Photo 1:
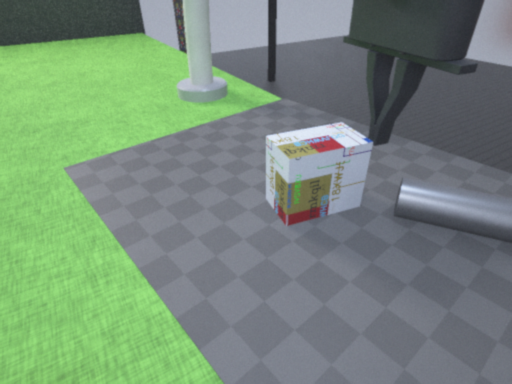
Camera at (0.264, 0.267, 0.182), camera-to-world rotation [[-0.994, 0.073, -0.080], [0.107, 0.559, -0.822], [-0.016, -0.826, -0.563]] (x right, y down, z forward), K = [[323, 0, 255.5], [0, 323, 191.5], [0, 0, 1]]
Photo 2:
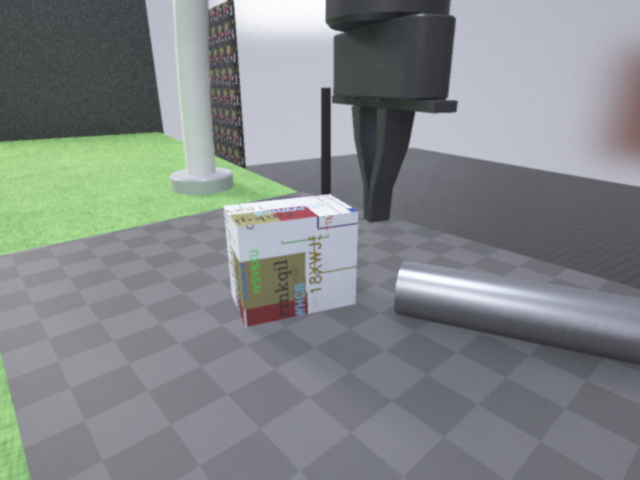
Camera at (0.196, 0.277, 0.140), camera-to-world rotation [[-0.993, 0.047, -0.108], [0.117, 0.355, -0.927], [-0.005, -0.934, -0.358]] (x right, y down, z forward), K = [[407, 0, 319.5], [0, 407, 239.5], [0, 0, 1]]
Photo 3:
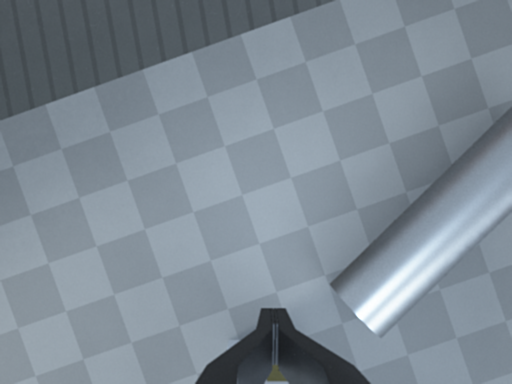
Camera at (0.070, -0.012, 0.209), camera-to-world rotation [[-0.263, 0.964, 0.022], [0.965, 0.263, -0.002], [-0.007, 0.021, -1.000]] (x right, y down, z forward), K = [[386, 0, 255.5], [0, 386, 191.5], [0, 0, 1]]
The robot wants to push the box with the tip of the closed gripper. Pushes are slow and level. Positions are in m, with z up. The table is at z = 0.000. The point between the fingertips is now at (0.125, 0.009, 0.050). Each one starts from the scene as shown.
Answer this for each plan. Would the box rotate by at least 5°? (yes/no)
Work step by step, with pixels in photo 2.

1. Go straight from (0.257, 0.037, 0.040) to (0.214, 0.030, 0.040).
Center of mass: (290, 255)
Path: (177, 257) to (249, 249)
The line of the push goes through the center of mass.
That leaves almost no lever to turn it.
Answer: no

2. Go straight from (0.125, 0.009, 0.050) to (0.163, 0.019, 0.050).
Center of mass: (290, 255)
Path: (376, 219) to (325, 226)
The line of the push goes through the center of mass.
That leaves almost no lever to turn it.
Answer: no

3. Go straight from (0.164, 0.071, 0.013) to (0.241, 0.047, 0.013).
Center of mass: (290, 255)
Path: (333, 314) to (206, 302)
Looking along the push, its line passes 0.036 m left of the center of mass.
Pushing on the left turns it clockwise.
Answer: yes

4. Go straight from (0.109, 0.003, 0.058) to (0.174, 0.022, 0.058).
Center of mass: (290, 255)
Path: (395, 205) to (309, 217)
The line of the push goes through the center of mass.
That leaves almost no lever to turn it.
Answer: no

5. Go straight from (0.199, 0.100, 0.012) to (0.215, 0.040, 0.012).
Center of mass: (290, 255)
Path: (275, 350) to (248, 295)
Looking along the push, its line passes 0.031 m left of the center of mass.
Pushing on the left turns it clockwise.
Answer: yes

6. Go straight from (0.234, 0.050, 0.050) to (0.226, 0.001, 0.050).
Center of mass: (290, 255)
Path: (211, 249) to (232, 222)
Looking along the push, its line passes 0.043 m left of the center of mass.
Pushing on the left turns it clockwise.
Answer: yes
